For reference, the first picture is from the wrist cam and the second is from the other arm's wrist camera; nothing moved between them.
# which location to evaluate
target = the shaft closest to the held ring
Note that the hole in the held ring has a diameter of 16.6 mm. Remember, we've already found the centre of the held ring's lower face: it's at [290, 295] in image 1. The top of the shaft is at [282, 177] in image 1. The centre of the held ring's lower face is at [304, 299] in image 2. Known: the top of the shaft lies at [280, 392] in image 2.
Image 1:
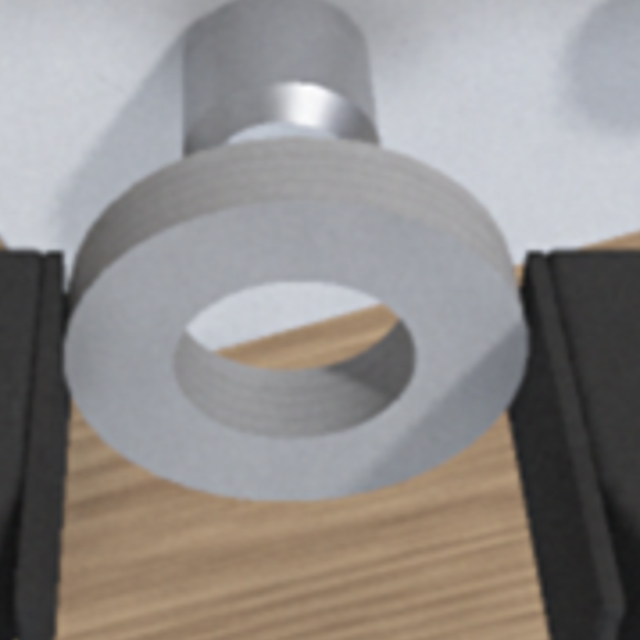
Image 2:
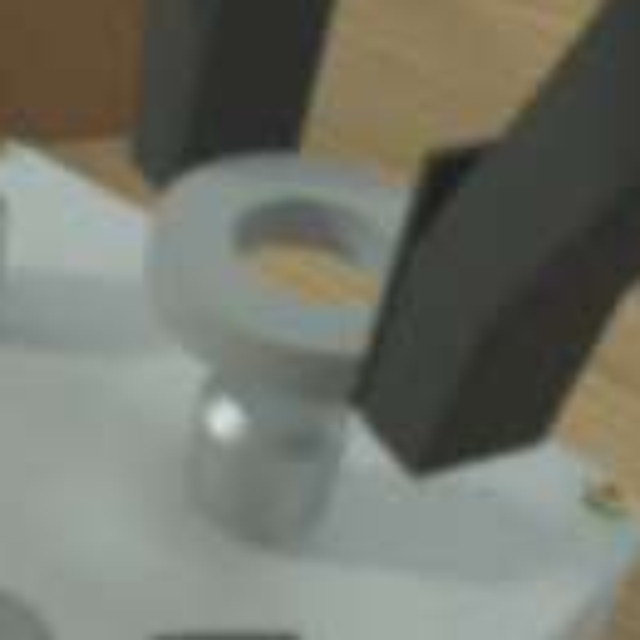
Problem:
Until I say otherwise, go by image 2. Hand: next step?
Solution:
It's lined up and straight, so push it straight on.
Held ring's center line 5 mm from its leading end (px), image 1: [294, 350]
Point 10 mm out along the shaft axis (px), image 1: [289, 275]
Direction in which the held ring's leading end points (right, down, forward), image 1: [0.00, -0.61, 0.79]
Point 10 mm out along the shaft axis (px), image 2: [301, 314]
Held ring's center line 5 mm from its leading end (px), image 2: [316, 257]
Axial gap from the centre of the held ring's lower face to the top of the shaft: 11.8 mm
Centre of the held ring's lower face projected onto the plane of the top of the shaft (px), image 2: [279, 392]
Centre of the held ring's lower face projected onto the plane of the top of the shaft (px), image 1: [282, 176]

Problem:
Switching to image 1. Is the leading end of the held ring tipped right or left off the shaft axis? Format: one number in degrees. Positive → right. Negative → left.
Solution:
0
